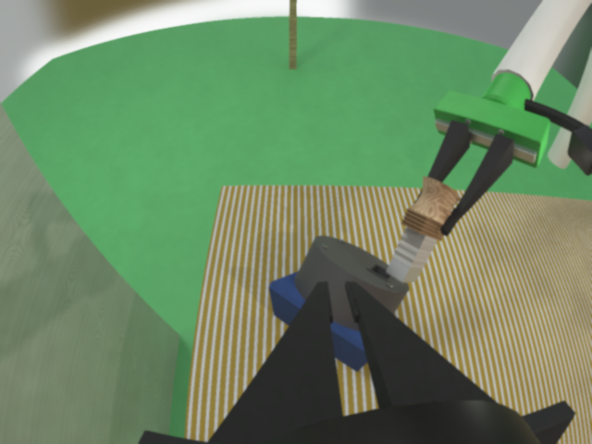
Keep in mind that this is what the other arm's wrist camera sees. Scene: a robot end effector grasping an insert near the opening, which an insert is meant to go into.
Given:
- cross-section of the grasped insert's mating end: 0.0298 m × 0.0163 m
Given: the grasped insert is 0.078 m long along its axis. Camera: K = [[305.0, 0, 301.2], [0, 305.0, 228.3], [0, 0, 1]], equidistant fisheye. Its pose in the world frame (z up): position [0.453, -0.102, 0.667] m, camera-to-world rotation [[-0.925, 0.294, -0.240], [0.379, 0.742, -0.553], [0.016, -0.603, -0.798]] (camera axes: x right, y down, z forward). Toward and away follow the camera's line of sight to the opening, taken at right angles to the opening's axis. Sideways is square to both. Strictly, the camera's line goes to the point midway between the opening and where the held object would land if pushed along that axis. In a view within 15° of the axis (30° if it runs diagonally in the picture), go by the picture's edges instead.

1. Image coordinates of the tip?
(401, 277)
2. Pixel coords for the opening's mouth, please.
(382, 271)
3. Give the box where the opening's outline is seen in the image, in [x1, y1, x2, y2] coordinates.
[370, 263, 392, 279]
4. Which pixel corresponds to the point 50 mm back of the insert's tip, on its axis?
(428, 220)
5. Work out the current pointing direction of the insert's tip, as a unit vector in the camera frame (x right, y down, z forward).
[-0.39, 0.90, 0.18]
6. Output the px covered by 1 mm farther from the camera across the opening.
0.3
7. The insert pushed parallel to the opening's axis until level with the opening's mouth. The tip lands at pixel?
(395, 286)
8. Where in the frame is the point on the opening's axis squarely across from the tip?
(387, 262)
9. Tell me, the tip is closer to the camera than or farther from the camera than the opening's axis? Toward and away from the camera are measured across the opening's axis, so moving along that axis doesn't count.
closer
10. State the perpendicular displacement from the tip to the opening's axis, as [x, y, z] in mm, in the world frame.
[-4.2, -22.7, -14.6]
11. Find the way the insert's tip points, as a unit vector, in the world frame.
[0.58, 0.42, -0.70]
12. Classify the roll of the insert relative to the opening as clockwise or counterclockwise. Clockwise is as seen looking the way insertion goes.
clockwise
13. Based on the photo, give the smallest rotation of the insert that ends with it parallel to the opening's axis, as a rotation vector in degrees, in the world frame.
[-3, 1, -2]
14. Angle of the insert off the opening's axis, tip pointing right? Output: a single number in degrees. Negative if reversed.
3
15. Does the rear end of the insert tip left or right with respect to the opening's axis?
left
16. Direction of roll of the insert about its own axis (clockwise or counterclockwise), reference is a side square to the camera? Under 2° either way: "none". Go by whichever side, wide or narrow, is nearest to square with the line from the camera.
clockwise
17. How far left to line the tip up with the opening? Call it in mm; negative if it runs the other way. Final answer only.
16.6
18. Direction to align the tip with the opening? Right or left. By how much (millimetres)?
left, 16.6 mm
